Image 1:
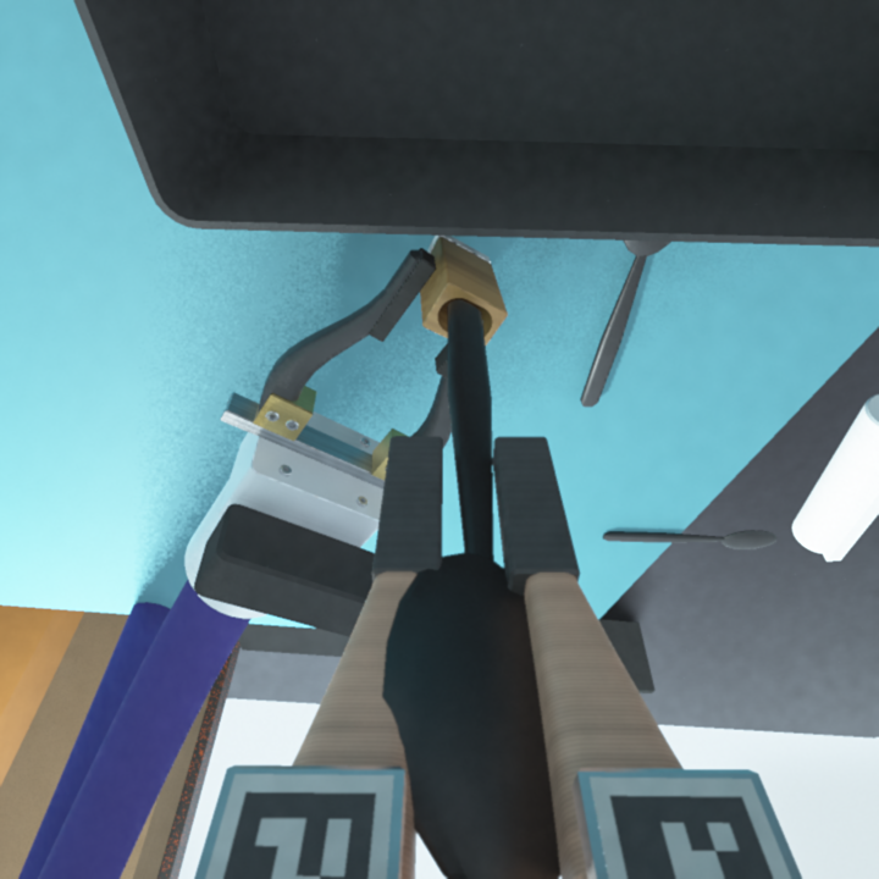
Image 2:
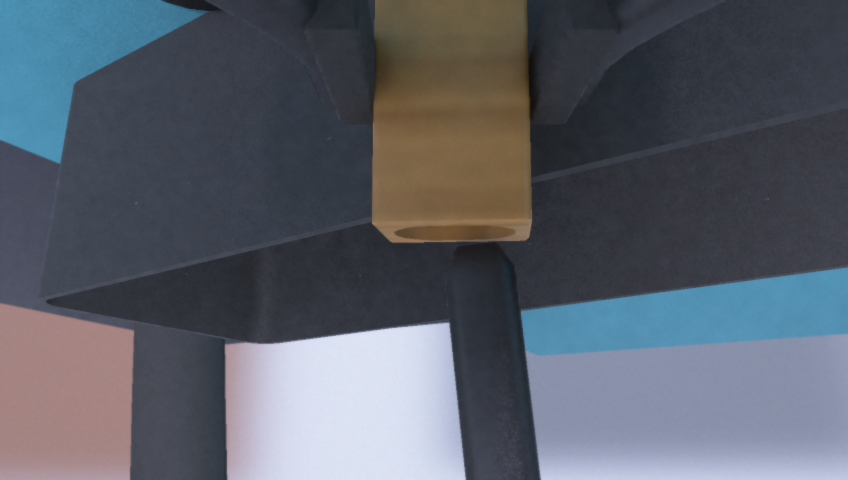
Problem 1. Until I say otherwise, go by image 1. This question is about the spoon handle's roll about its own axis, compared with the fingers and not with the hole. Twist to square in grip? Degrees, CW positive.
-26°
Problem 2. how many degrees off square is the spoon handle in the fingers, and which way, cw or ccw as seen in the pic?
26° cw
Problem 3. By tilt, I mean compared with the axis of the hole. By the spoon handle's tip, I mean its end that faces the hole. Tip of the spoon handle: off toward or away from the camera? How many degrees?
Away, 5°
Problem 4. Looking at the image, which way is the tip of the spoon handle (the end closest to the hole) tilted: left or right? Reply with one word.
right
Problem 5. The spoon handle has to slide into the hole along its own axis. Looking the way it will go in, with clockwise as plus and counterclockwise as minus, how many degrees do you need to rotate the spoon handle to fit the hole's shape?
+4°
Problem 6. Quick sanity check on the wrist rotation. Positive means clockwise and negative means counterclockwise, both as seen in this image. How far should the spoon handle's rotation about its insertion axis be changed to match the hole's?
4°
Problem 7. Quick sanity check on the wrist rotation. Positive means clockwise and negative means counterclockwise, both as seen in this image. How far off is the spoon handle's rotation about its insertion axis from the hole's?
-4°
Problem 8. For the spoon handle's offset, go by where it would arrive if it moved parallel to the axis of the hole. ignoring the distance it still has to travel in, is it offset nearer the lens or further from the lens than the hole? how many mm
nearer the lens, 5 mm
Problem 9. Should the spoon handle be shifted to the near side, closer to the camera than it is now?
No
